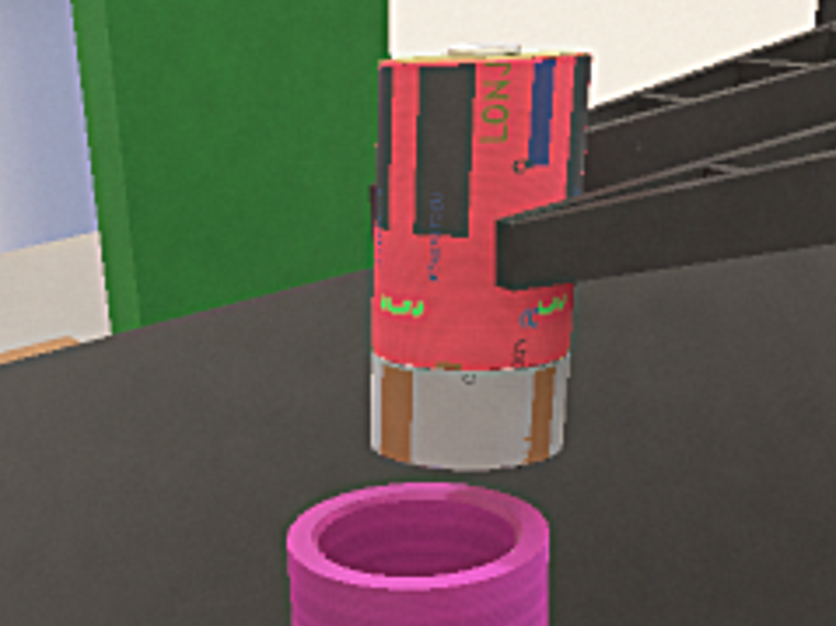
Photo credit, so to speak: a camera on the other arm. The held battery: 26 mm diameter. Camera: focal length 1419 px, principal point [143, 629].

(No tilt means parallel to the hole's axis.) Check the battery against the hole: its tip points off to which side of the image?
Left
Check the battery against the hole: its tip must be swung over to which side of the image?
Right
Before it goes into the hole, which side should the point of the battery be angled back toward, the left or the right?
It should be angled back toward the right.
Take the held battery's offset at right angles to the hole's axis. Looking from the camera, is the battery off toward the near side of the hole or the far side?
Far side
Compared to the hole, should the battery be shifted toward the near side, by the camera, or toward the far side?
Toward the near side, 7 mm.
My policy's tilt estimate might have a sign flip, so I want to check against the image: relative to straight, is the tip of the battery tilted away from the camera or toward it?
The tip is tilted toward the camera.
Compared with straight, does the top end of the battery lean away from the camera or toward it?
away
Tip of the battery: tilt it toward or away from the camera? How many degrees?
Away, 5.0°
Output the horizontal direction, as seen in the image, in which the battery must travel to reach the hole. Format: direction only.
left
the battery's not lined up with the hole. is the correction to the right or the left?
to the left
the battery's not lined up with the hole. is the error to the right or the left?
to the right
